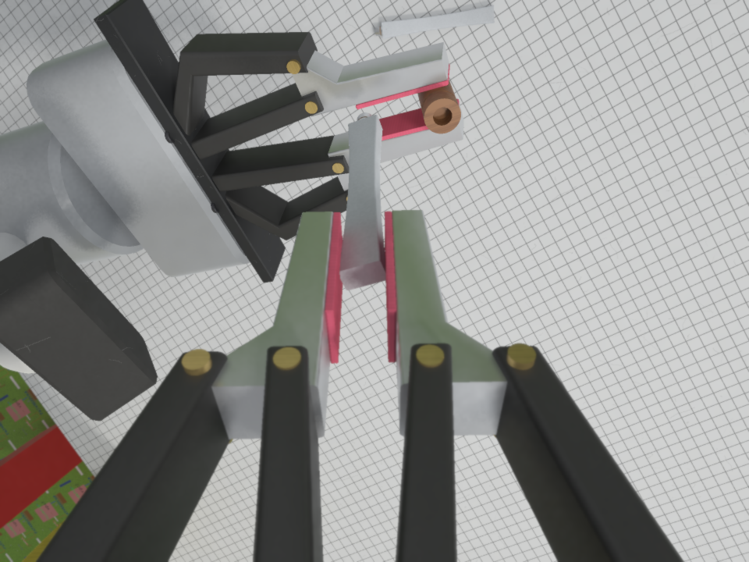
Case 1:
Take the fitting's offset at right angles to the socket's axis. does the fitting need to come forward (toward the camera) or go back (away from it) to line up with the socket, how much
back, 5.5 mm

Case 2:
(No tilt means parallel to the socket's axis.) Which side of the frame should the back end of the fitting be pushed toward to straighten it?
Right

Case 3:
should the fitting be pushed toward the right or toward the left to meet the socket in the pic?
toward the right

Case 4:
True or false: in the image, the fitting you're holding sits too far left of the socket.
True
